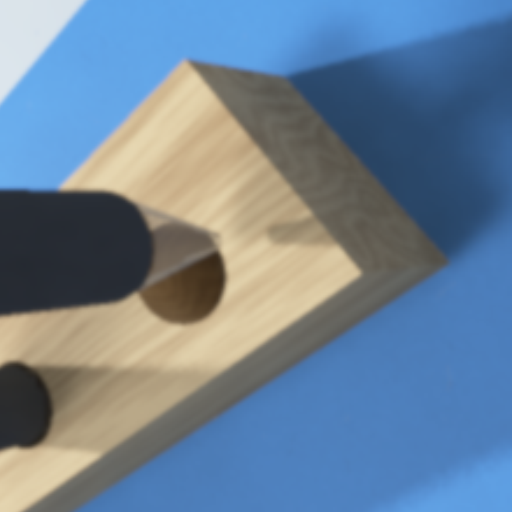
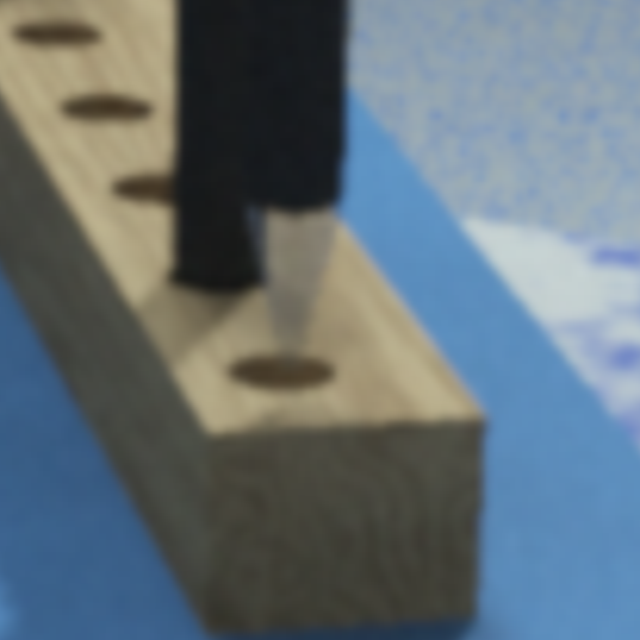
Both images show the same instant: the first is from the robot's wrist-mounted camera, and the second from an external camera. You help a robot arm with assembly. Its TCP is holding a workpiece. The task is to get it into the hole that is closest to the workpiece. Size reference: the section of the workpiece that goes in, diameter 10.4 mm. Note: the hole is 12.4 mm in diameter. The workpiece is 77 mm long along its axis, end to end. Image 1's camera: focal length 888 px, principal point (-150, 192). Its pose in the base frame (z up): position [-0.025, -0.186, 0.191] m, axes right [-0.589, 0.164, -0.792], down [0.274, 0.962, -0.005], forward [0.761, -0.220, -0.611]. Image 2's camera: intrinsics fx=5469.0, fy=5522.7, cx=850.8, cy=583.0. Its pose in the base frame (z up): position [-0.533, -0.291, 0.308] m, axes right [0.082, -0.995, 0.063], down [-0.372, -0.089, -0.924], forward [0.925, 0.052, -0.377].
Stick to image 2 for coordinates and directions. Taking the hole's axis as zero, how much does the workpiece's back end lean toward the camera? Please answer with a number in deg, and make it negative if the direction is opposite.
0
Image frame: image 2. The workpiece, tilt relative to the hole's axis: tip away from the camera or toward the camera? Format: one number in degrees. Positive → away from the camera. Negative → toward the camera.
0
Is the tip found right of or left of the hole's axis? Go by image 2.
right
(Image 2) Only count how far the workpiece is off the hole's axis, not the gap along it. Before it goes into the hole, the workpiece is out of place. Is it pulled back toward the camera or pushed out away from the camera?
Pulled back
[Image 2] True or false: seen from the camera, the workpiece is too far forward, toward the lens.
True
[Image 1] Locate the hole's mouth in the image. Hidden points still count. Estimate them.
(177, 273)
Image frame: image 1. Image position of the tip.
(213, 241)
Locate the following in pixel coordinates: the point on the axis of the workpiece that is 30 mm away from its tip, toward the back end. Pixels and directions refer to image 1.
(36, 250)
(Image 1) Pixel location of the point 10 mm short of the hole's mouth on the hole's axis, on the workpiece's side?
(127, 277)
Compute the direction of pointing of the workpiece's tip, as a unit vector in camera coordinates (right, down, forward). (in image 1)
[0.79, 0.01, 0.62]
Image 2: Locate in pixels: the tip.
(290, 368)
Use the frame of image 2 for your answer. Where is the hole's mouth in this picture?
(281, 372)
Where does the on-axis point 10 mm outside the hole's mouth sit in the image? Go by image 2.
(283, 286)
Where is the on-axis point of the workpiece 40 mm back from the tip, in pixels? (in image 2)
(298, 15)
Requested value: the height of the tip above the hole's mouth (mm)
3.4 mm
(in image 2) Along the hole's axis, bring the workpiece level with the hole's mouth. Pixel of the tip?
(289, 397)
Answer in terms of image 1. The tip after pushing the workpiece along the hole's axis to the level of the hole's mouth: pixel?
(229, 240)
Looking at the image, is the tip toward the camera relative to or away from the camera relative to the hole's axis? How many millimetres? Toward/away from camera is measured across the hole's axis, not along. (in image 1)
toward, 7.0 mm
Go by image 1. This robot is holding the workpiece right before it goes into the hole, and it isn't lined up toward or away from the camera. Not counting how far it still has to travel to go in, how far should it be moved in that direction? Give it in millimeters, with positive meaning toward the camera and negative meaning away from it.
-7.0 mm
